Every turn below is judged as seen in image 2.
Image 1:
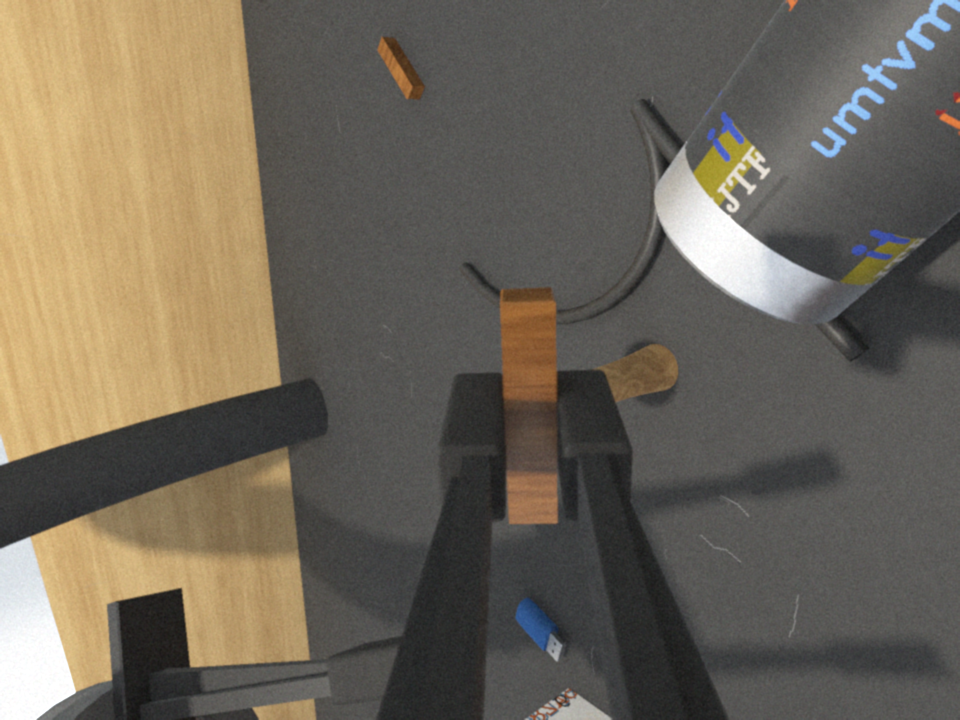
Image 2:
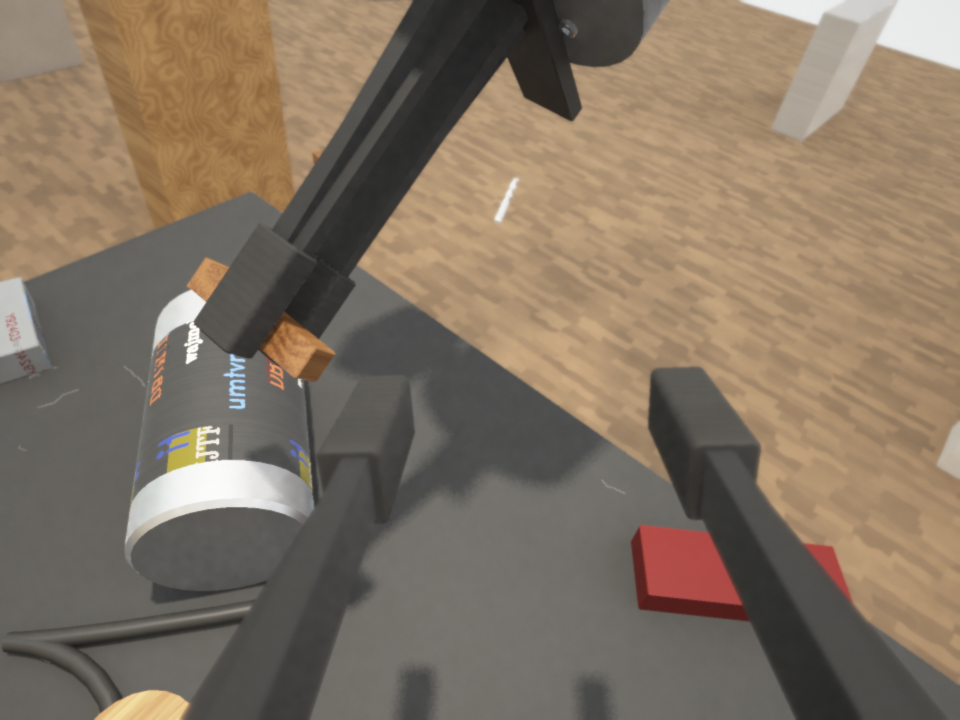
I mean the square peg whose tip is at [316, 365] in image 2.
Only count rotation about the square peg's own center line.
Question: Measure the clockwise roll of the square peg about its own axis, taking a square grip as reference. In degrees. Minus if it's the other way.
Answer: 0

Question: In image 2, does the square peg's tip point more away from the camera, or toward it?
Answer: Toward

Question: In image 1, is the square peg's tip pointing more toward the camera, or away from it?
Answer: Away
